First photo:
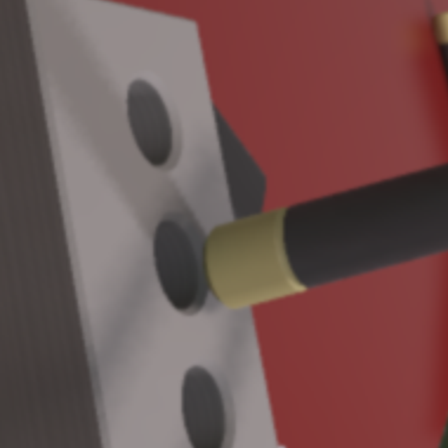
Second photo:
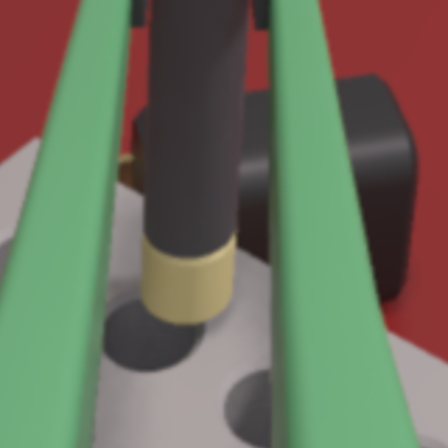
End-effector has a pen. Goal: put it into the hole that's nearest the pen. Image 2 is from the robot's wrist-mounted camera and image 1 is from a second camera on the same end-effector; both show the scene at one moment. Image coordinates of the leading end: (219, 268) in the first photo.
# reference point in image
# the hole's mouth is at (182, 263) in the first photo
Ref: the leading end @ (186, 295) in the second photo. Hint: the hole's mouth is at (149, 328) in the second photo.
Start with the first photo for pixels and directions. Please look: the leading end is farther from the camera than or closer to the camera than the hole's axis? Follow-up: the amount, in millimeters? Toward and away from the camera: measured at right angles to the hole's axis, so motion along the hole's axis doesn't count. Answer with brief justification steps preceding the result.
The first photo: leading end at (219, 268), hole at (182, 263)
The second photo: leading end at (186, 295), hole at (149, 328)
Let g be the gap along the axis, d the offset away from the first photo's camera, and s the offset downward in the first photo
s ≈ 1.8 mm
In the first photo it looks 3.9 mm out along the axis: 0.89 g + 0.45 d = 3.9
In the second photo it looks 4.1 mm across the axis (right is positive): 0.57 d + 0.82 s = 4.1
Solving: g = 2.1 mm, d = 4.6 mm
=> 4.6 mm farther
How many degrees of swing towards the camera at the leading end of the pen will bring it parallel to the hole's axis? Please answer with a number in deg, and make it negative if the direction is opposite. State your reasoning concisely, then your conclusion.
If it were straight, the pen would be seen about 65° from end-on
It's seen about 65° from end-on
Its rear end leans 65 - 65 = 0°
=> 0
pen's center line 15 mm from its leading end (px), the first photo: (336, 236)
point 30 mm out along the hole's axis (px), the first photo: (422, 197)
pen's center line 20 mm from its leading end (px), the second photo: (192, 158)
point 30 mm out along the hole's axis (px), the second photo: (154, 120)
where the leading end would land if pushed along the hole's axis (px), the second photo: (185, 309)
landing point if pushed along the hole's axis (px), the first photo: (203, 273)
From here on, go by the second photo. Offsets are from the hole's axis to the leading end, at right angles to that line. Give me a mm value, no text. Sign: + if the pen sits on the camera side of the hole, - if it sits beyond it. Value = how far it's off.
-2.8
